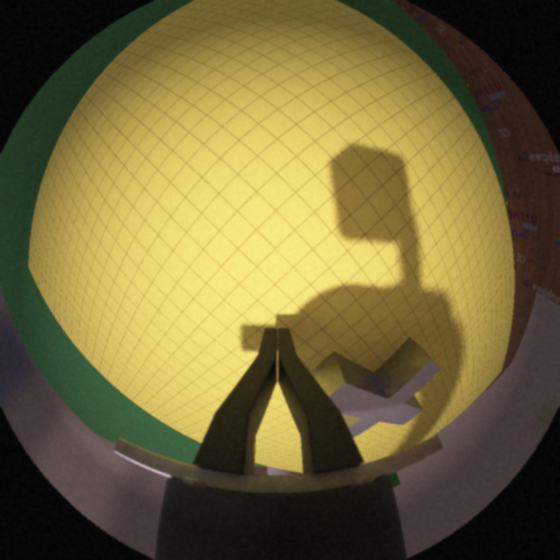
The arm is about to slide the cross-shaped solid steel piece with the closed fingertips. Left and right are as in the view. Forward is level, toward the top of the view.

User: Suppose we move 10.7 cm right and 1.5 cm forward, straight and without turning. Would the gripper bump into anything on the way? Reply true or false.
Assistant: false
